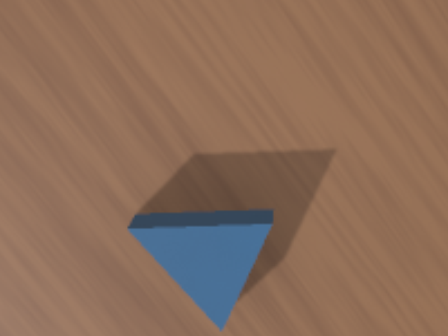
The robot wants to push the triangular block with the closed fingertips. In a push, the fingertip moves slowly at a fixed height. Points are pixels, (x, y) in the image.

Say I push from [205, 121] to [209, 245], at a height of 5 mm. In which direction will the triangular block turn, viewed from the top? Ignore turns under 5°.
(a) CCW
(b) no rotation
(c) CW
b
